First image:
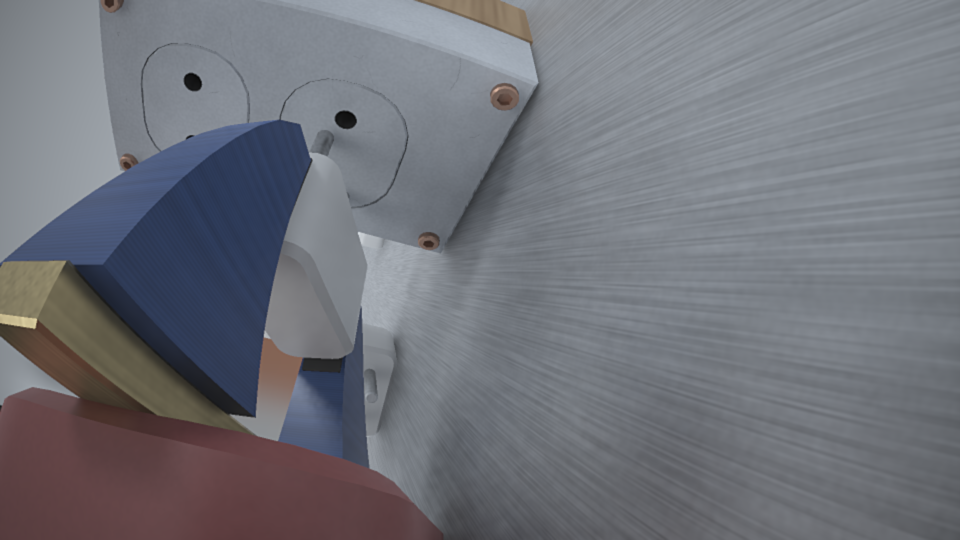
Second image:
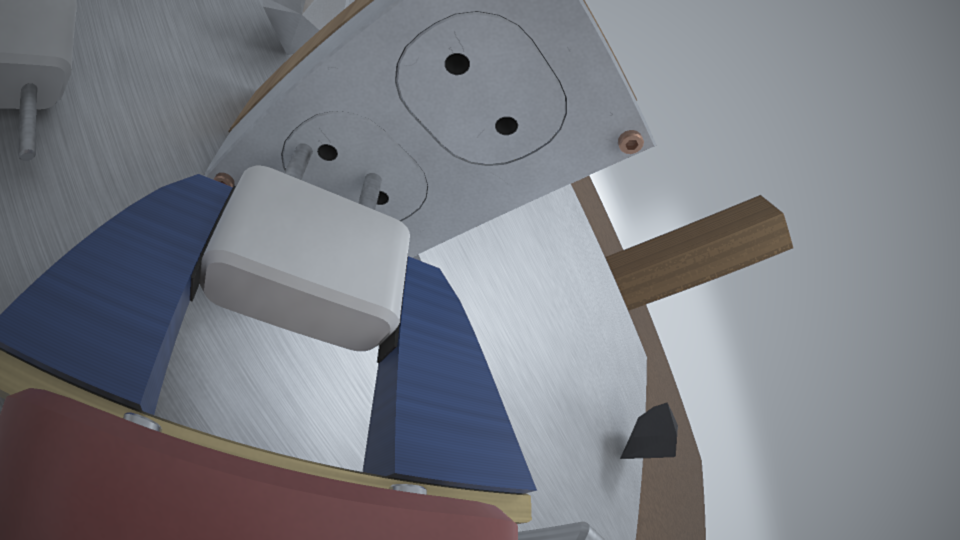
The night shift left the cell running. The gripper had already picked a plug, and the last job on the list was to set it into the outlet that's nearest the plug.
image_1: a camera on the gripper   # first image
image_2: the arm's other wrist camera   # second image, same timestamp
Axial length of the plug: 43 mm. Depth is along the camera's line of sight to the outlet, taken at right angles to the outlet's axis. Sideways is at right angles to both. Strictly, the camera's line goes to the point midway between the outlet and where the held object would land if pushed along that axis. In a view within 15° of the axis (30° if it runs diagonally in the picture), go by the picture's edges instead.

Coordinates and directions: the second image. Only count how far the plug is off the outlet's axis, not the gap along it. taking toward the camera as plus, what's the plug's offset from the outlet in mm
+2.6 mm

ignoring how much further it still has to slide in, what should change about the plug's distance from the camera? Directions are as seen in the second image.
make it farther

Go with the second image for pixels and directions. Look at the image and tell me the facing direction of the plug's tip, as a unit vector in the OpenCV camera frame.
[0.00, -0.79, 0.61]

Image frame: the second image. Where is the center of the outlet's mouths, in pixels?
(354, 175)

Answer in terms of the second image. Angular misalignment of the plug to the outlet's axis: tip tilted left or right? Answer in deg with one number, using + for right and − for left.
0

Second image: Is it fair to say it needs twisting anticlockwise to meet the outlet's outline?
No

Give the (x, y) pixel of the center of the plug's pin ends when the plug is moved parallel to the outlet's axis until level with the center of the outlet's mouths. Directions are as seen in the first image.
(334, 166)

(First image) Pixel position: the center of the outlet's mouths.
(337, 150)

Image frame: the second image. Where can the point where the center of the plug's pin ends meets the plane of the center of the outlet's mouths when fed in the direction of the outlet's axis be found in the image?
(339, 163)

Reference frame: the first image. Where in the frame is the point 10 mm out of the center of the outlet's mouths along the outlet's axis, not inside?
(328, 177)

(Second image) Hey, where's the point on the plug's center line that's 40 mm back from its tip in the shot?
(298, 297)

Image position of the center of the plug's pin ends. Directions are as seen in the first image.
(334, 166)

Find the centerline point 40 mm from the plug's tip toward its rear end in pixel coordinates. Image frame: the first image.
(292, 299)

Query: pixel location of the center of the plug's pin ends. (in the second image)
(339, 163)
